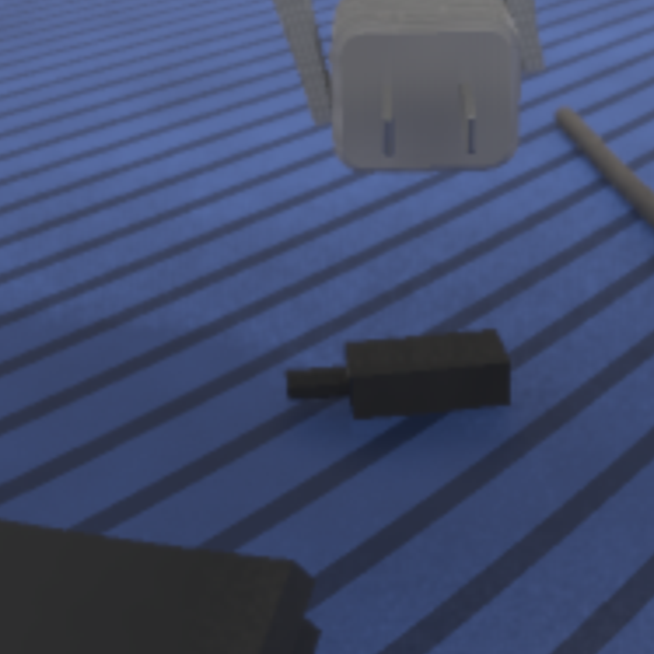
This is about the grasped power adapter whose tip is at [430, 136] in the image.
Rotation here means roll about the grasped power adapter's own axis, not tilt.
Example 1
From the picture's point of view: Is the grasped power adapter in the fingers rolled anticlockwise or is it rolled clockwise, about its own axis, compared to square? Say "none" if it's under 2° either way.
clockwise
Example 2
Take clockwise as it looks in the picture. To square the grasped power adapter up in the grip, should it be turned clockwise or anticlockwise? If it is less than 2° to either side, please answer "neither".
anticlockwise
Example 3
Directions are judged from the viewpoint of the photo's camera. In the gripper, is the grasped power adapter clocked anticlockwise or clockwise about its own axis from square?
clockwise
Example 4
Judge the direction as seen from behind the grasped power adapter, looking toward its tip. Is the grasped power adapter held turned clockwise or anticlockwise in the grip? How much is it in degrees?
anticlockwise, 12.4°
